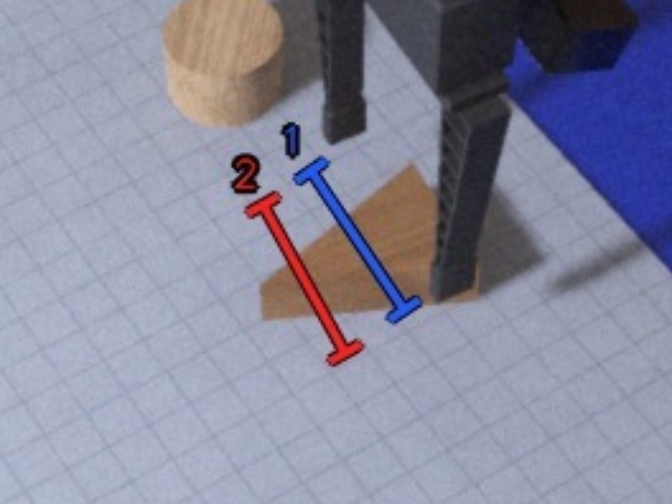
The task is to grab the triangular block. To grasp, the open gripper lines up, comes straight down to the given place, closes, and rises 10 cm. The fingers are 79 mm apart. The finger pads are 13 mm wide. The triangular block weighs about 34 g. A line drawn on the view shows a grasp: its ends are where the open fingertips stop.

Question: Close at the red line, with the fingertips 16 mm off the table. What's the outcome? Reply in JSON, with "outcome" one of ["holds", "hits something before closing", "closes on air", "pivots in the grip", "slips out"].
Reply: {"outcome": "holds"}
